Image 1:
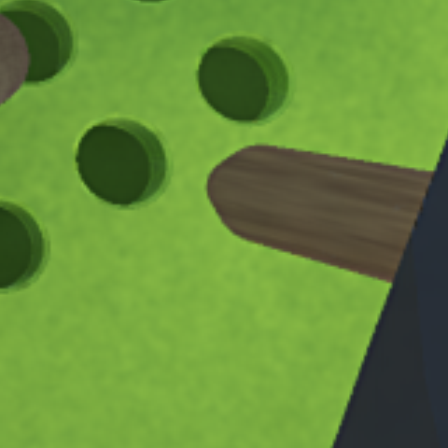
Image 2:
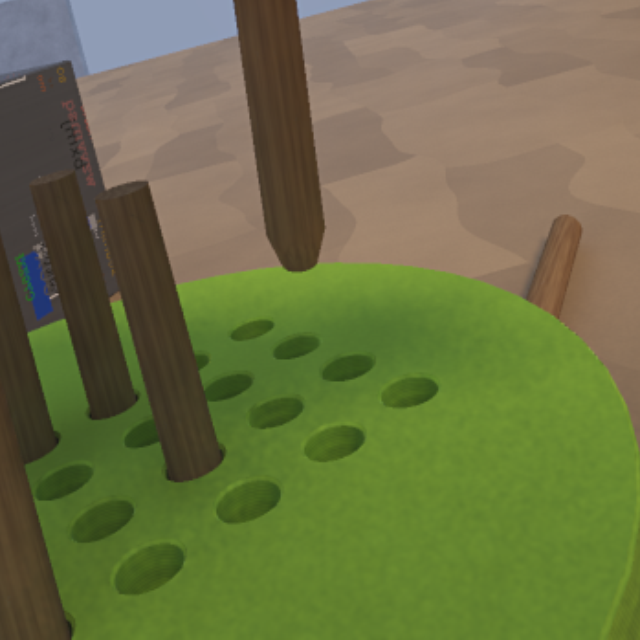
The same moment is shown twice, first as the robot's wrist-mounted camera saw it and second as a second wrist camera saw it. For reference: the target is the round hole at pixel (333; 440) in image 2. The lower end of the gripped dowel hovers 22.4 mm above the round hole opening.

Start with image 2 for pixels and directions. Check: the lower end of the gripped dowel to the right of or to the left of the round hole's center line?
right
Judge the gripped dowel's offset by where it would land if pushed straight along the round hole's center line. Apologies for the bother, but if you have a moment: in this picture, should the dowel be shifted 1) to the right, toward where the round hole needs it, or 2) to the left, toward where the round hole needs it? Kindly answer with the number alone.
2
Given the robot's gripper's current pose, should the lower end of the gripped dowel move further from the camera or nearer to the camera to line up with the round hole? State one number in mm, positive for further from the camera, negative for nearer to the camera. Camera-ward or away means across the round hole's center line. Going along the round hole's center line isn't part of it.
4.1
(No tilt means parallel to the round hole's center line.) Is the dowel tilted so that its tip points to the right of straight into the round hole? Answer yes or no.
no
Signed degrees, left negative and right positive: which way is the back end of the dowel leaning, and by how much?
+6°
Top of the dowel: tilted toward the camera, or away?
Toward
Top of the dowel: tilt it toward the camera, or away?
Away
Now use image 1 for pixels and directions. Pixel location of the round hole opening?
(122, 161)
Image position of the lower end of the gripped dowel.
(235, 187)
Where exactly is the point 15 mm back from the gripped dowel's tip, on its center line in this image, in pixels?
(350, 213)
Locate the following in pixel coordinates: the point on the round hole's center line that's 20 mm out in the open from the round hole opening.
(194, 133)
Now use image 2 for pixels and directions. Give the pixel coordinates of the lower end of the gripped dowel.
(299, 262)
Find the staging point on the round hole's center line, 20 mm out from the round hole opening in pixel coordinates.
(289, 274)
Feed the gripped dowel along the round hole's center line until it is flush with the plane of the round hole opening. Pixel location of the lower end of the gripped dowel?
(351, 456)
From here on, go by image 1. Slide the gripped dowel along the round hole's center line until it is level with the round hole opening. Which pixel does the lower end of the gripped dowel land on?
(147, 209)
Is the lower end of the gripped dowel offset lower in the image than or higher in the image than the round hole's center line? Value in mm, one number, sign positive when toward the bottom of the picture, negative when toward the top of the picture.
4.3
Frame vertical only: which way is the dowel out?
Toward the bottom
